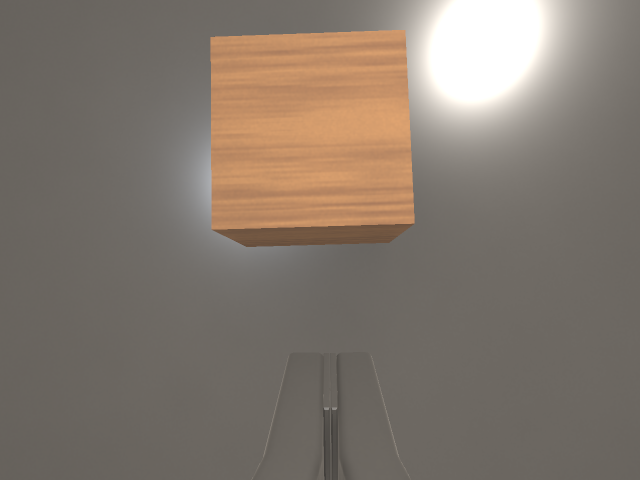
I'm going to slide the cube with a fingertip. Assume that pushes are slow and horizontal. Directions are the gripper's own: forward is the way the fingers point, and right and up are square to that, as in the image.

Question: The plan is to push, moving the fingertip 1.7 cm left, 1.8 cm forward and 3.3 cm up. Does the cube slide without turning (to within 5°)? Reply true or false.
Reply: false
